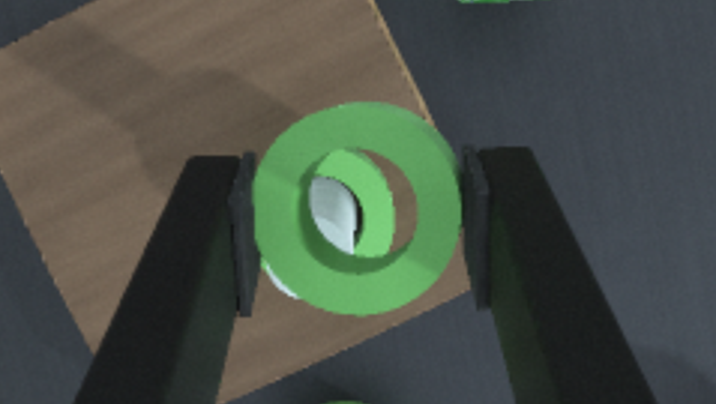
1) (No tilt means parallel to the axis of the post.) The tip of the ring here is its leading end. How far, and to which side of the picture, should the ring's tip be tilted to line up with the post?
9° to the left

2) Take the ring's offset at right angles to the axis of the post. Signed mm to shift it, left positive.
9.4 mm

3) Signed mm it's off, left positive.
-9.4 mm

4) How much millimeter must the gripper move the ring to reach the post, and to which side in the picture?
9.4 mm to the left

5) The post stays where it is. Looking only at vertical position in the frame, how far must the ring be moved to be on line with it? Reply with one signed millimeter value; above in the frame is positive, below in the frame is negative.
-11.0 mm
